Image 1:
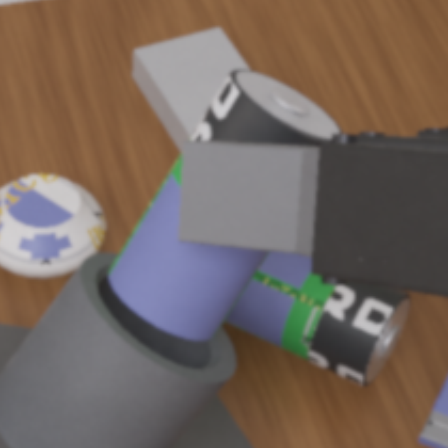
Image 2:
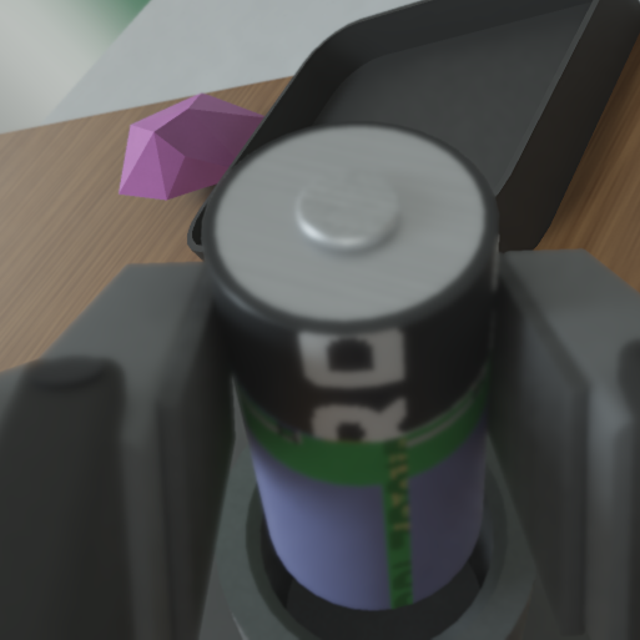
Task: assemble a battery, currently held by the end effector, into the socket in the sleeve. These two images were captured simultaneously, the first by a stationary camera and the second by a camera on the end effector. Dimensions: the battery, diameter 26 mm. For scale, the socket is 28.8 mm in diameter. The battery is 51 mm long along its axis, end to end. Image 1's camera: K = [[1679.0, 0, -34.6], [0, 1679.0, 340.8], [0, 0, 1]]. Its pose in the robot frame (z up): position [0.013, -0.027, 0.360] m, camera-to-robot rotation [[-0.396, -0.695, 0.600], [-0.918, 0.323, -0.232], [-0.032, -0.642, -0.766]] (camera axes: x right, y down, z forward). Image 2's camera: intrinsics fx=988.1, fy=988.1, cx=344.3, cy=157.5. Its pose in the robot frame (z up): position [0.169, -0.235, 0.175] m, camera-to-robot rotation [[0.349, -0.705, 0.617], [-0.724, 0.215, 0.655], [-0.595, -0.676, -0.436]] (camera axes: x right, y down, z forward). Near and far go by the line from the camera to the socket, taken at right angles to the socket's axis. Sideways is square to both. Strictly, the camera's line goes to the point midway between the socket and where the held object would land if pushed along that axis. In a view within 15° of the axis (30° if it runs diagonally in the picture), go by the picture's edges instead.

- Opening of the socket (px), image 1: [159, 315]
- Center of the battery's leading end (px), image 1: [161, 302]
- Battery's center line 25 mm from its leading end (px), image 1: [222, 206]
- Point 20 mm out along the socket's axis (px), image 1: [213, 245]
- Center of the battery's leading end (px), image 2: [374, 503]
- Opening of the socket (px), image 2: [375, 522]
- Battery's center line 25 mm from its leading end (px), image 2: [363, 382]
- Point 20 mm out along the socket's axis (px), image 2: [367, 447]
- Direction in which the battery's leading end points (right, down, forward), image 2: [0.06, 0.74, 0.67]
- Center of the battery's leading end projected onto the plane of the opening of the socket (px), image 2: [375, 512]
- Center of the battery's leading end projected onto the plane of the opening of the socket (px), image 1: [154, 311]
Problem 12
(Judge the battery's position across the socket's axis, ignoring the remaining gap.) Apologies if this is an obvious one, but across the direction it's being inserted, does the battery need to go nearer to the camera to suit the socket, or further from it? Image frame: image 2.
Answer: nearer
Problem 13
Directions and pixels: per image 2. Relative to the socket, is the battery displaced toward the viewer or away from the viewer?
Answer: Away from the viewer
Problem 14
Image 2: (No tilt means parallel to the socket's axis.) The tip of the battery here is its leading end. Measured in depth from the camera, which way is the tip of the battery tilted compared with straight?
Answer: Toward the camera
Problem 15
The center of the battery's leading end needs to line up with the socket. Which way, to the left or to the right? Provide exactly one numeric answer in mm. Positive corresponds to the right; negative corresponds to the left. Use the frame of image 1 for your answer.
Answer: 1
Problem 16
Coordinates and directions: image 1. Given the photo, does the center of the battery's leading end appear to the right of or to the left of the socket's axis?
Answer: Left
